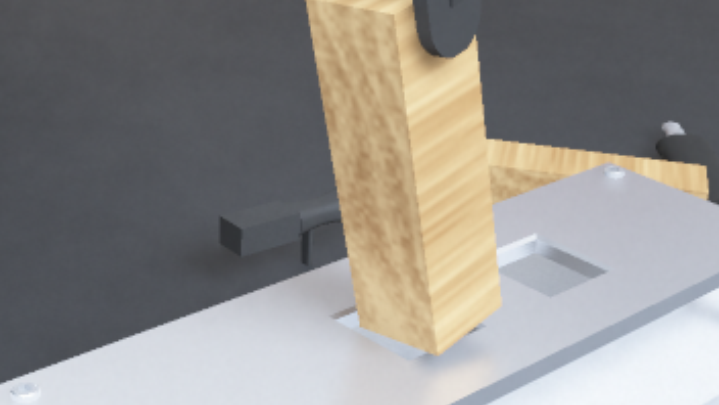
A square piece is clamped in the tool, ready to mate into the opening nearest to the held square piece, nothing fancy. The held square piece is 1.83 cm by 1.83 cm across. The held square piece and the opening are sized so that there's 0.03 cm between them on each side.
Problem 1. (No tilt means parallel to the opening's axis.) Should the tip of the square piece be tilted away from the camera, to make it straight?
No
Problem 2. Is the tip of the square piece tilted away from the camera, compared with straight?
Yes
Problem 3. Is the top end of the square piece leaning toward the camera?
Yes
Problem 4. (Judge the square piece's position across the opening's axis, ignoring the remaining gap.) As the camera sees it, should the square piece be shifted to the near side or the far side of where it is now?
the far side
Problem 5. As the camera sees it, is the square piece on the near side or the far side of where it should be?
the near side
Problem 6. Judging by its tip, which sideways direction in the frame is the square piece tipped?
Right
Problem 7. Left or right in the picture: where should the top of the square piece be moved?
Right
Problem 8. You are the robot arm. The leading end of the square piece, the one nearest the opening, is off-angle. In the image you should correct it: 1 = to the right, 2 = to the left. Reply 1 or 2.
2
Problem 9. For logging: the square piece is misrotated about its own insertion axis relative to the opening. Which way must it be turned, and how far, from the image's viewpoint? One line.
clockwise 4 degrees
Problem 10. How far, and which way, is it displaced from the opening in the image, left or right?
4 mm right
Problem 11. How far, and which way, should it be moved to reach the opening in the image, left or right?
4 mm left
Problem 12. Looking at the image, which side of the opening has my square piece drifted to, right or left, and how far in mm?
Right, 4 mm
